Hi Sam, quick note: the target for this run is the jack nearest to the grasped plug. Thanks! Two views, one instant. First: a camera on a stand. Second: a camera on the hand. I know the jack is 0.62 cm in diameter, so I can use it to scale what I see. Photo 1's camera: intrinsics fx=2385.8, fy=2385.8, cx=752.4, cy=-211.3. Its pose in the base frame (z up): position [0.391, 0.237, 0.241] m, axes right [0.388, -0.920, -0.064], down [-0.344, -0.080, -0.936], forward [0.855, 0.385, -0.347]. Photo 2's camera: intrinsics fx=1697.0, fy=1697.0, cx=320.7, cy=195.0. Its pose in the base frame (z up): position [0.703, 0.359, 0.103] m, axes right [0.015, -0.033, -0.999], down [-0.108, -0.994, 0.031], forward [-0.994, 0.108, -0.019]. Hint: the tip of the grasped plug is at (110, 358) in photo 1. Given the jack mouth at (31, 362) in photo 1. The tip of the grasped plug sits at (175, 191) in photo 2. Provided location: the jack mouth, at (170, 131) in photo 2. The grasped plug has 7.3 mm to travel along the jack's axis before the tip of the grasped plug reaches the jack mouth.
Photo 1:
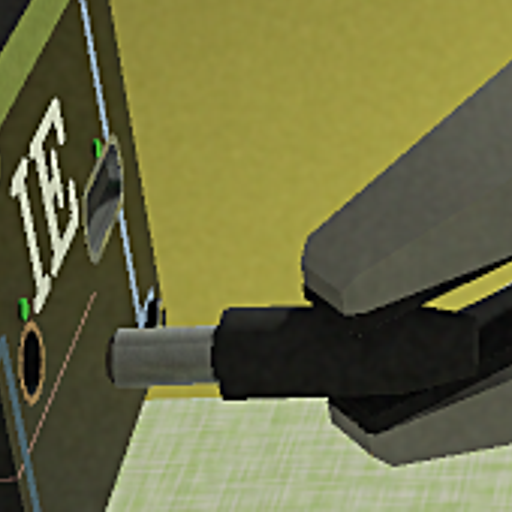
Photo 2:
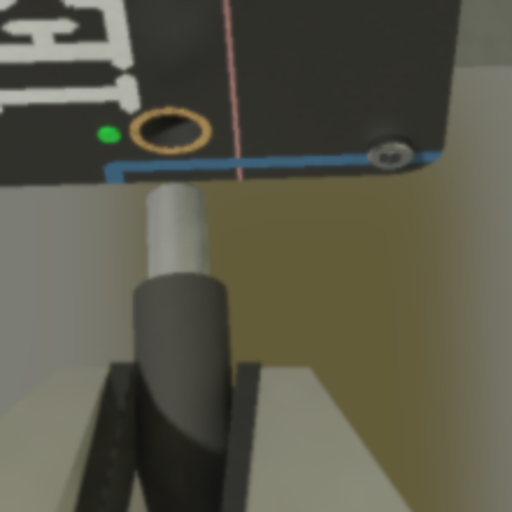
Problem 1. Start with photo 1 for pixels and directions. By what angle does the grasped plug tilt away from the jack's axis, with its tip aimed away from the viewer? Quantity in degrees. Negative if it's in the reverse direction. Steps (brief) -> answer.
Tip at (110, 358)
30 mm back along its center line: (423, 346)
If it were straight, that would be at (422, 335)
The difference has a component of 0.9 px away from the viewer
At about 1.47 px/mm, that's 0.9 / 1.47 = 0.6 mm
Its back end leans asin(0.6 / 30) = 1° that way, so its tip points toward the viewer
Final answer: -1

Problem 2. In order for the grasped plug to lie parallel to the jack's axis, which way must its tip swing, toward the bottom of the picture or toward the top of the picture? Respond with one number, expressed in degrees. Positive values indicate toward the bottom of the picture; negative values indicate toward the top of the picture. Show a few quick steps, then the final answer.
Tip at (110, 358)
30 mm back along its center line: (423, 346)
If it were straight, that would be at (422, 335)
The difference has a component of 11.9 px toward the bottom of the picture
At about 10.65 px/mm, that's 11.9 / 10.65 = 1.1 mm
Its back end leans asin(1.1 / 30) = 2° that way, so its tip points toward the top of the picture
Final answer: 2

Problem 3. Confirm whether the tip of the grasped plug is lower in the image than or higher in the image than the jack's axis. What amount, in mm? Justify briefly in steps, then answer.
Tip at (110, 358), jack at (31, 362)
Gap along the axis ≈ 7.3 mm
Pushed straight in, it lands at (34, 364)
Its miss has a component of 1.5 px toward the bottom of the picture
Scale that way ≈ 10.7 px/mm
Offset = 1.5 / 10.7 = 0.1 mm
Final answer: lower, 0.1 mm
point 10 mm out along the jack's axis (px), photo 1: (135, 355)
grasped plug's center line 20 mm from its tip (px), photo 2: (183, 385)
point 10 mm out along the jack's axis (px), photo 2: (169, 220)
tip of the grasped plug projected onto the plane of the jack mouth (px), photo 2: (176, 126)
